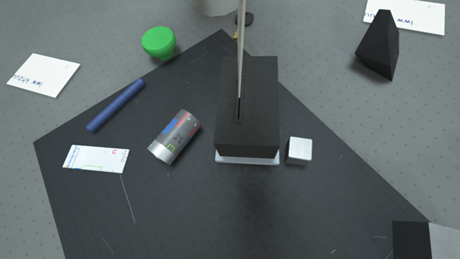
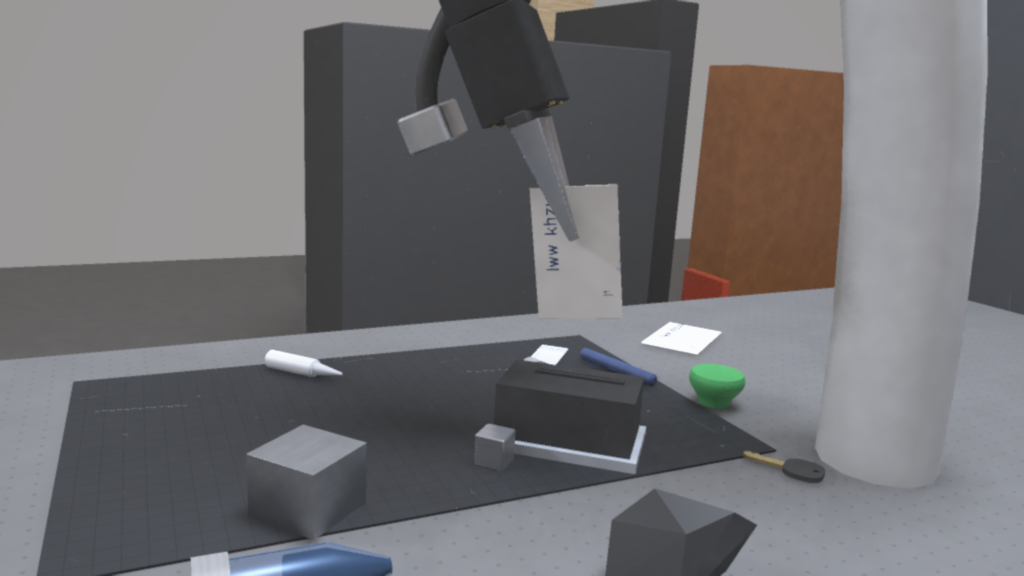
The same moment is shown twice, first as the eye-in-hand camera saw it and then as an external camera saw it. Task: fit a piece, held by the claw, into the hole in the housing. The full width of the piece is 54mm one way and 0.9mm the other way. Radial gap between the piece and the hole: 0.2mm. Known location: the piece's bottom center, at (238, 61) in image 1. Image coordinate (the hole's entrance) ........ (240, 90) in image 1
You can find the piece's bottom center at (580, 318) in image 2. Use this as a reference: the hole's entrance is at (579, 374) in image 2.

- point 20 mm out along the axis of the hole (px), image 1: (238, 75)
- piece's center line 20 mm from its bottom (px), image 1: (239, 39)
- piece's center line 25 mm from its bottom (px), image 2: (578, 281)
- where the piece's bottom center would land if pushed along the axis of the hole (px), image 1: (241, 93)
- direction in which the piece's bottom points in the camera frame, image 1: [0.02, 0.29, 0.96]
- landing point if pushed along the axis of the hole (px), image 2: (575, 374)
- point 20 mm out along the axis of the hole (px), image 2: (581, 345)

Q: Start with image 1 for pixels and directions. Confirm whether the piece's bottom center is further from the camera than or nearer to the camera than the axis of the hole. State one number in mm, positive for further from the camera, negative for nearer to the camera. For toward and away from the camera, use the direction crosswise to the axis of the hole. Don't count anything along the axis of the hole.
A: -2.4
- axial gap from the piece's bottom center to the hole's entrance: 38.3 mm

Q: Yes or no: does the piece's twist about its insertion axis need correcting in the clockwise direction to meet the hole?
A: Yes

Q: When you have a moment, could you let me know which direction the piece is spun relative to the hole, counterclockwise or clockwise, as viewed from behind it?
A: Counterclockwise

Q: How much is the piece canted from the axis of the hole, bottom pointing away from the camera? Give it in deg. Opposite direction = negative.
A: +7

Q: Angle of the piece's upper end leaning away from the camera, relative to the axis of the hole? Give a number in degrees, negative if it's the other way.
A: -7

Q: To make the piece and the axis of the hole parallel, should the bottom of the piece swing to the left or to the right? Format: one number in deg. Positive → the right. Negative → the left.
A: +4

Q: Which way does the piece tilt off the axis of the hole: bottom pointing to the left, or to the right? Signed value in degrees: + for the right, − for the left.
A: -4

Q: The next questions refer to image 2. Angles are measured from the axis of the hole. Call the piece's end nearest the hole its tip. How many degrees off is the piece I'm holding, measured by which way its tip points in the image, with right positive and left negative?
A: 7°

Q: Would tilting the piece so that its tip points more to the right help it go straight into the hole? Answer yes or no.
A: no

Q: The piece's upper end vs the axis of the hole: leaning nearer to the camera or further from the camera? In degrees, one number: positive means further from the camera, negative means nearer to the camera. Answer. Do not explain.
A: -4

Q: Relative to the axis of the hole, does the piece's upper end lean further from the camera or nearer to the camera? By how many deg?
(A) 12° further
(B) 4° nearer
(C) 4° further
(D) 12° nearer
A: B
